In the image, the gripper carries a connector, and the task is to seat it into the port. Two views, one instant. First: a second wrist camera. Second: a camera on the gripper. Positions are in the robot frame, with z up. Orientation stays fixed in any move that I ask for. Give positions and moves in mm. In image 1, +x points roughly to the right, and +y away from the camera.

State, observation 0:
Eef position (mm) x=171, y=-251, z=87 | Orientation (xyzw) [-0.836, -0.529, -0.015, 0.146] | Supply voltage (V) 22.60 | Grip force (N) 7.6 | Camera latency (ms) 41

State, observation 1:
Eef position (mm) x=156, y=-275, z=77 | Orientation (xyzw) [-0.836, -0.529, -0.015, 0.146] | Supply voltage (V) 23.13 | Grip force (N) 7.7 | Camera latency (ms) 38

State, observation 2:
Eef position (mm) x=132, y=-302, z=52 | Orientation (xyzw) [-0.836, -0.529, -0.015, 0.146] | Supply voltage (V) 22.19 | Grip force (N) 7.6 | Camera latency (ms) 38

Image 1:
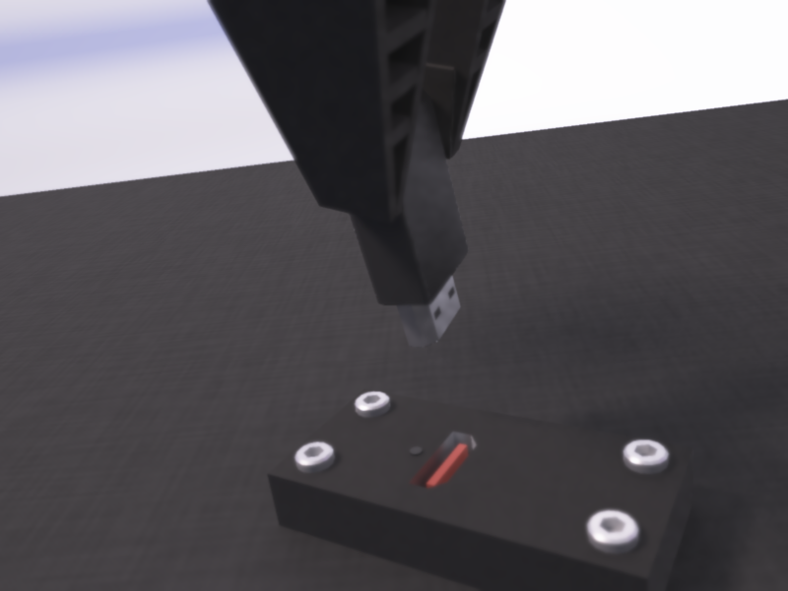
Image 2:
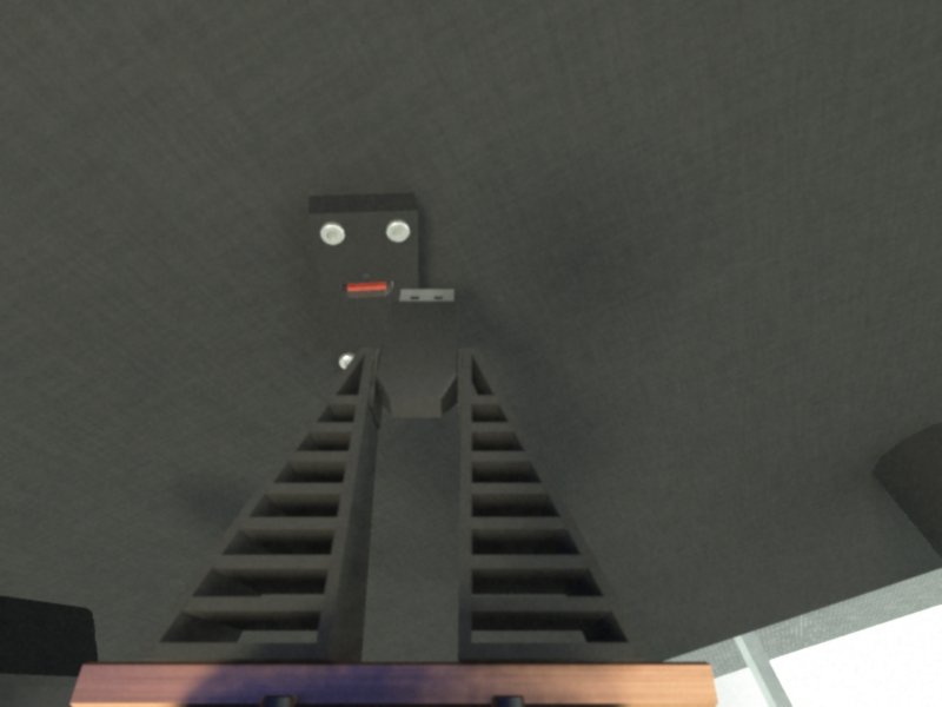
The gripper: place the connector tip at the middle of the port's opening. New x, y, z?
x=131, y=-320, z=37
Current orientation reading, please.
[-0.836, -0.529, -0.015, 0.146]
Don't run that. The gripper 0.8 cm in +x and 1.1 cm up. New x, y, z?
x=140, y=-302, z=63
